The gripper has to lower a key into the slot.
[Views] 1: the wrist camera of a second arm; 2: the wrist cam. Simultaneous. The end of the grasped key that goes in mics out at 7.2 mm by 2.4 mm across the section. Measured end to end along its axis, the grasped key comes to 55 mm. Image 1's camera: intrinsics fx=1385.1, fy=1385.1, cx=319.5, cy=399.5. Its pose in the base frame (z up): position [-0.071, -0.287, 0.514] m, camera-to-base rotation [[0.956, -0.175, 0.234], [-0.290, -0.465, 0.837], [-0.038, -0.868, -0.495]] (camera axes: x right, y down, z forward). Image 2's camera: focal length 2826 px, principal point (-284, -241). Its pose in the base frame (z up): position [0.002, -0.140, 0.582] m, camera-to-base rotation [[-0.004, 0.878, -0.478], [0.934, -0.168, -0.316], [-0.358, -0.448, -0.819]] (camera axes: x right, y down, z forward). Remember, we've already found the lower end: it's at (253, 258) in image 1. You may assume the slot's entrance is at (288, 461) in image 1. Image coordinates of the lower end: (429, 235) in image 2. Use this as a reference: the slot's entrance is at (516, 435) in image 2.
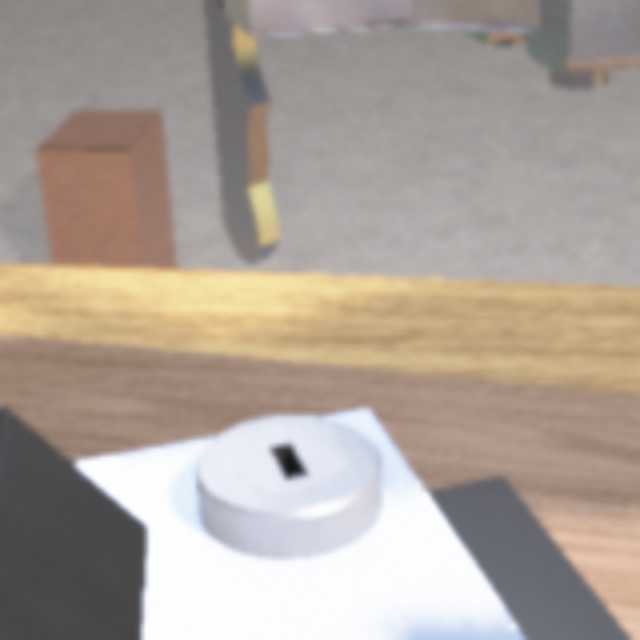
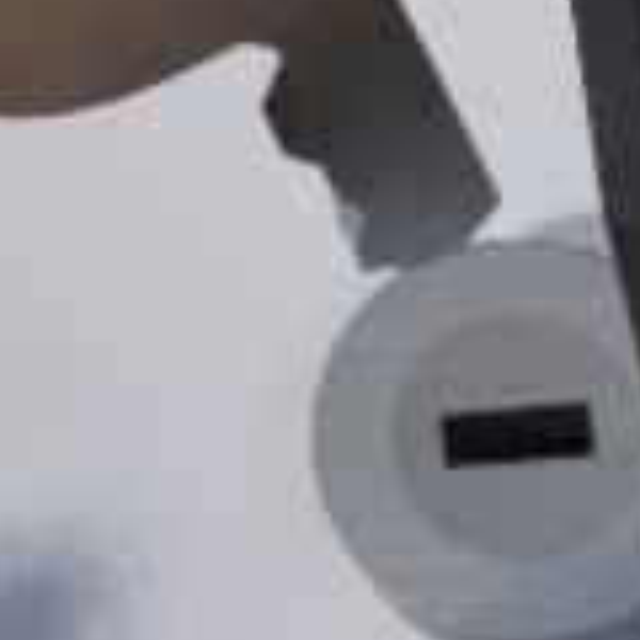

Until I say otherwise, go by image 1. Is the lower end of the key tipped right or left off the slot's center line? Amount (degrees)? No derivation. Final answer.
0 deg
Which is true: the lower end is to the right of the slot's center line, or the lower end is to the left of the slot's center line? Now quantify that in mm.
left, 2.4 mm
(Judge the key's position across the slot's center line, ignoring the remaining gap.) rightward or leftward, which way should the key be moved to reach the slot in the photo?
rightward
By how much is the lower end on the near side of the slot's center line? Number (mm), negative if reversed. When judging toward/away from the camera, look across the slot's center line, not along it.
0.9
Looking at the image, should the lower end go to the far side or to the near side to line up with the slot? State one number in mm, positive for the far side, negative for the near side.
0.9
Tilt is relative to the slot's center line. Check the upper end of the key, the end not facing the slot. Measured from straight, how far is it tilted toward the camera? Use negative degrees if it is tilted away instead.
2°
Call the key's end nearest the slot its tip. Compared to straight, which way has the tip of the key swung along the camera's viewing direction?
Away from the camera
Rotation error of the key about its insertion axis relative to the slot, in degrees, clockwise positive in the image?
-20
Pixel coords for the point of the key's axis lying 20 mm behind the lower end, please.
(239, 75)
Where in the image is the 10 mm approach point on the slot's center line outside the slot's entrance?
(284, 386)
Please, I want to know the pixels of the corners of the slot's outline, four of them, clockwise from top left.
(267, 446), (291, 442), (310, 475), (285, 480)
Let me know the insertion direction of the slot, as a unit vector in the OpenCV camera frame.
[0.04, 0.87, 0.50]
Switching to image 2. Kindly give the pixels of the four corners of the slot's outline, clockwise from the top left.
(438, 414), (588, 400), (597, 456), (445, 469)
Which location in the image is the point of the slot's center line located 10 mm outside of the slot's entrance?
(491, 384)
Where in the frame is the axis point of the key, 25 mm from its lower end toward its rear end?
(308, 28)
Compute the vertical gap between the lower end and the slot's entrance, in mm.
26.3 mm
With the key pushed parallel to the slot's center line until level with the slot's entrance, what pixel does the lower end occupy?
(504, 388)
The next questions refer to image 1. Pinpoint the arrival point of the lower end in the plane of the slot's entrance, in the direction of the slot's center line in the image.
(267, 466)
